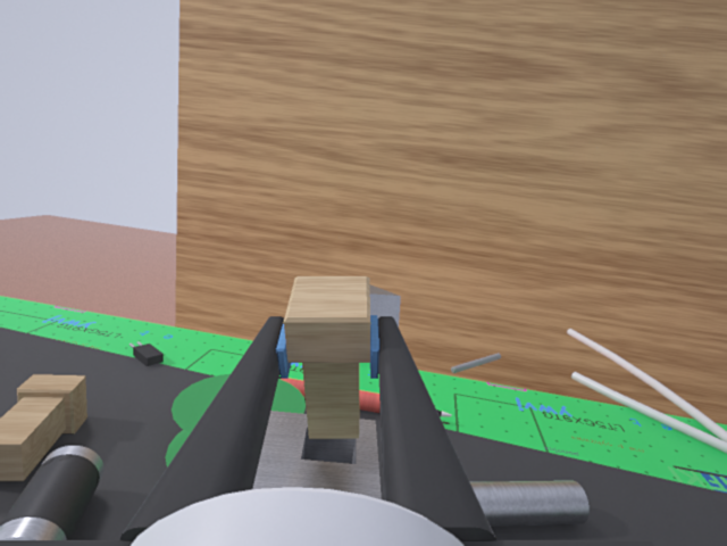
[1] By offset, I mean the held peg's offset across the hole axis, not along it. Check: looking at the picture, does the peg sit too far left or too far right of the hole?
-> Too far right

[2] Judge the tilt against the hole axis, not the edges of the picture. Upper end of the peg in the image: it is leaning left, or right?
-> left

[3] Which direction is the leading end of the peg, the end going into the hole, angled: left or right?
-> right

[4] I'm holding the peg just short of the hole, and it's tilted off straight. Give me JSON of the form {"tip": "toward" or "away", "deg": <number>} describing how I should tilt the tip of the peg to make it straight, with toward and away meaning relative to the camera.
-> {"tip": "toward", "deg": 17}

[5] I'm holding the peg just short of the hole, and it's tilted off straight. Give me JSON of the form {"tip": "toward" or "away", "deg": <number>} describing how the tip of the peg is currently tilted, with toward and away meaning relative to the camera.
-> {"tip": "away", "deg": 17}
